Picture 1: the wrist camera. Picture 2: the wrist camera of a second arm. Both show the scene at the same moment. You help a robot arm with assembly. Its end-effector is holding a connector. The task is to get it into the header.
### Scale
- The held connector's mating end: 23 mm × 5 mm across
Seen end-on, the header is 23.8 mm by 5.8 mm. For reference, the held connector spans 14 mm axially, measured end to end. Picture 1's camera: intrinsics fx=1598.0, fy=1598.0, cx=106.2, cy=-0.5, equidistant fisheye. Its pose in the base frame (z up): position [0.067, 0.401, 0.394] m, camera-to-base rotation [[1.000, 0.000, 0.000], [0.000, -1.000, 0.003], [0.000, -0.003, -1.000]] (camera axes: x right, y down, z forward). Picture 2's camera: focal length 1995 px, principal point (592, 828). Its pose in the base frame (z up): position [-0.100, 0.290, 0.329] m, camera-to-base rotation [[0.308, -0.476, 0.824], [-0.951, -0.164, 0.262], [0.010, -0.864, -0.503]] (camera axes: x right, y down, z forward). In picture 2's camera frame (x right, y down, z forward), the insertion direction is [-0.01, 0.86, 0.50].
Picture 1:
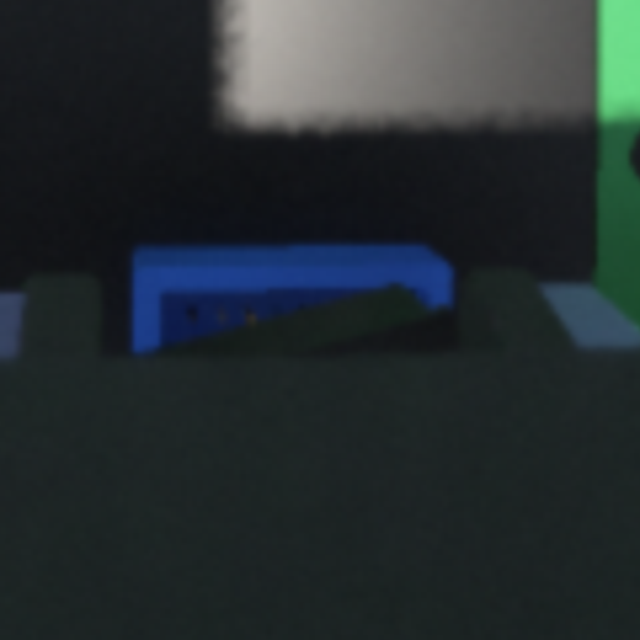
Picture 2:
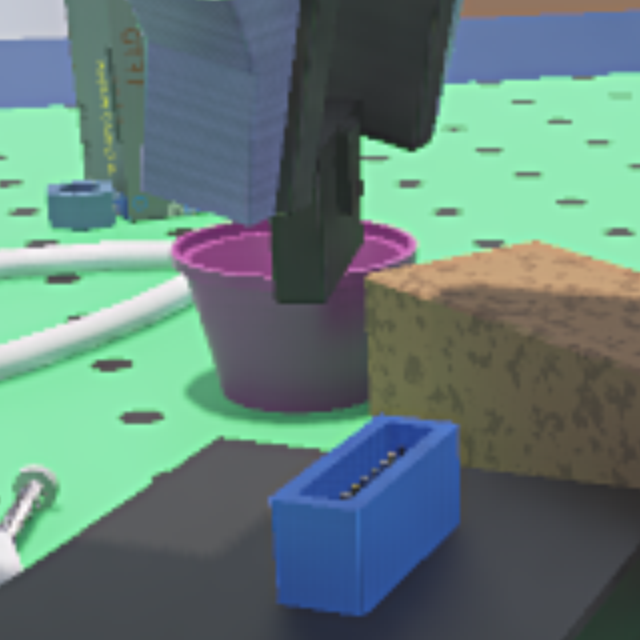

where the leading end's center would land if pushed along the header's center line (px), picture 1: (239, 301)
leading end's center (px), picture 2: (321, 272)
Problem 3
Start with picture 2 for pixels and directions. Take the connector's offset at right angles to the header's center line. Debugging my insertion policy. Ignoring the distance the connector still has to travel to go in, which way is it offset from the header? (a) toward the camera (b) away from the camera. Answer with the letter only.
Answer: a
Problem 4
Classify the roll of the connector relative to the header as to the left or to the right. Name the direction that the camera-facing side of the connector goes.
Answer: right
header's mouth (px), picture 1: (295, 321)
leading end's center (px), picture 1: (261, 352)
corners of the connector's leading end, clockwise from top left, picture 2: (316, 243), (364, 244), (326, 305), (273, 304)
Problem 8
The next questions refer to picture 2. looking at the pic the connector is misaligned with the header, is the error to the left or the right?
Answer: to the left
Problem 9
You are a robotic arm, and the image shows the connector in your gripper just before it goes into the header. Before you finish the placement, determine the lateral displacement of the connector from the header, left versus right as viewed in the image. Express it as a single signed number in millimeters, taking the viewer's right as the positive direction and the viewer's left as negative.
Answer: -3.8 mm
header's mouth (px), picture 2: (368, 459)
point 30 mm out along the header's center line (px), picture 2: (354, 165)
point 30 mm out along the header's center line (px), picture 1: (345, 405)
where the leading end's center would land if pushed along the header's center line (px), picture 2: (333, 473)
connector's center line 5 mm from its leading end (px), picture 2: (318, 220)
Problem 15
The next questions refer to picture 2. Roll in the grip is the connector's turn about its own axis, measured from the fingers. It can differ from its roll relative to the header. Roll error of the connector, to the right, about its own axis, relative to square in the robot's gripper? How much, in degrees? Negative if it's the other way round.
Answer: 15
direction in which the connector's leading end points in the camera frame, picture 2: [-0.01, 0.86, 0.50]
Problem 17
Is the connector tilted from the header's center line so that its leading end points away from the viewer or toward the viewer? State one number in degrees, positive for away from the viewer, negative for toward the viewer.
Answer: 0
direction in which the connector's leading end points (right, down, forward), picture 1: [0.00, 0.00, 1.00]
